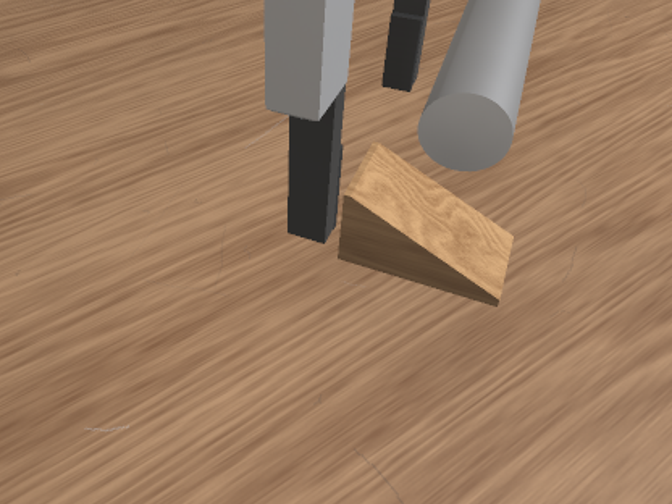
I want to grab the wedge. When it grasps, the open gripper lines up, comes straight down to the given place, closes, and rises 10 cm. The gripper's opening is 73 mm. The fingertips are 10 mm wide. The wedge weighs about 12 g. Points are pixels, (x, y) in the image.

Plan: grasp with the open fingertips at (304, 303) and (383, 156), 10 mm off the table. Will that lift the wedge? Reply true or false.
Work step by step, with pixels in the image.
Way in: clear.
The fingers overlap it by 16 mm from their tips.
Width at the pads: 29 mm
Once gripped, the pads press on it head-on.
Weight: about 12 g
Center of mass: (409, 224), 16 mm horizontally from the middle of where it's gripped
The pads can hold that.
Answer: true
